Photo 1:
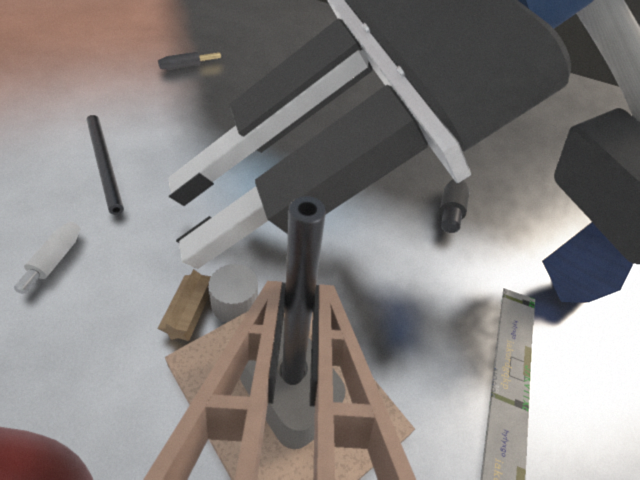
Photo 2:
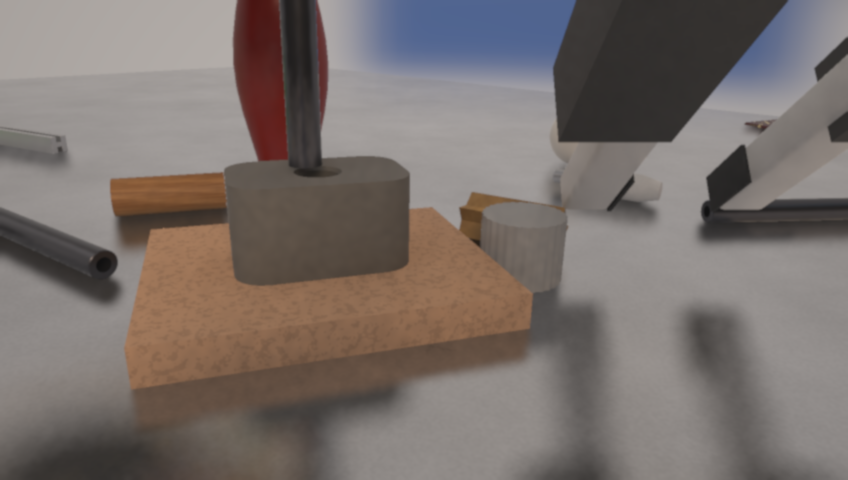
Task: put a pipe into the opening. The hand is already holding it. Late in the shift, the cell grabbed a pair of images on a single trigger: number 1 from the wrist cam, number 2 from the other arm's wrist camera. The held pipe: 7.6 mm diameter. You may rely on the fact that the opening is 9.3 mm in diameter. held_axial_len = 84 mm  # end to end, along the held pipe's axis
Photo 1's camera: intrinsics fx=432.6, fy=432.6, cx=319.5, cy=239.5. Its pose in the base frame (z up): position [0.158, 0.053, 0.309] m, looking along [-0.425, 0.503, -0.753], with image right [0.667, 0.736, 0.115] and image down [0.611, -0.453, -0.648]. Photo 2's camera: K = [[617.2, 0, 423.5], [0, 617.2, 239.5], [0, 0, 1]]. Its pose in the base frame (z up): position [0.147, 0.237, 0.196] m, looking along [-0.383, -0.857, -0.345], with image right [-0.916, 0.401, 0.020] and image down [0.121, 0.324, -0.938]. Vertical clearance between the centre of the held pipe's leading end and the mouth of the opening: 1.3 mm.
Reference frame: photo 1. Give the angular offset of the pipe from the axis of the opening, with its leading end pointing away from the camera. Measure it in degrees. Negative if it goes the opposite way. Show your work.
Leading end at (292, 374)
50 mm back along its center line: (299, 298)
If it were straight, that would be at (305, 295)
The difference has a component of 3.7 px toward the camera
At about 3.22 px/mm, that's 3.7 / 3.22 = 1.1 mm
Its top leans asin(1.1 / 50) = 1° that way, so its leading end points away from the camera
Answer: +1
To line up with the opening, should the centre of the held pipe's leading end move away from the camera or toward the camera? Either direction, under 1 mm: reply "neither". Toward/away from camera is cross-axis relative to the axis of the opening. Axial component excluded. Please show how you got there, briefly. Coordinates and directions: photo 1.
Photo 1: leading end at (292, 374), opening at (292, 367)
Photo 2: leading end at (305, 164), opening at (317, 171)
Let g be the gap along the axis, d the offset away from photo 1's camera, and s the offset to the right in photo 1
s ≈ 0.4 mm
In photo 1 it looks -2.3 mm out along the axis: 0.41 g + 0.91 d = -2.3
In photo 2 it looks 1.6 mm out along the axis: 0.97 g - 0.14 d - 0.2 s = 1.6
Solving: g = 1.3 mm, d = -3.1 mm
Answer: Away
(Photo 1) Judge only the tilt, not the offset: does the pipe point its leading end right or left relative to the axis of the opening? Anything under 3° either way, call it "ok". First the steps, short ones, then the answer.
Leading end at (292, 374)
50 mm back along its center line: (299, 298)
If it were straight, that would be at (305, 295)
The difference has a component of 5.6 px left
At about 3.82 px/mm, that's 5.6 / 3.82 = 1.5 mm
Its top leans asin(1.5 / 50) = 2° that way, so its leading end points right
Answer: ok
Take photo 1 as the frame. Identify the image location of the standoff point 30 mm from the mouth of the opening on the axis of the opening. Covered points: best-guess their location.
(299, 325)
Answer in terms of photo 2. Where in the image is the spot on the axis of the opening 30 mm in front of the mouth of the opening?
(312, 32)
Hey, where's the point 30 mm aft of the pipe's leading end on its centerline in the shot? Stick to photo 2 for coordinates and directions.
(298, 25)
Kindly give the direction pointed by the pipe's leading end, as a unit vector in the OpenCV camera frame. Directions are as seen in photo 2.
[-0.01, 0.95, 0.31]
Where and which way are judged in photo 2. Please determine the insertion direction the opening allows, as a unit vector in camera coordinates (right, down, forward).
[-0.02, 0.94, 0.35]
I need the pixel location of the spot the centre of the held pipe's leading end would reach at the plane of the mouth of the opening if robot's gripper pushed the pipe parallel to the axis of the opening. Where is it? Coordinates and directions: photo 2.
(305, 170)
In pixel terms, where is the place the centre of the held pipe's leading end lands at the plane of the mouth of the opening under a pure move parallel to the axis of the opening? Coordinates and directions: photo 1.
(292, 376)
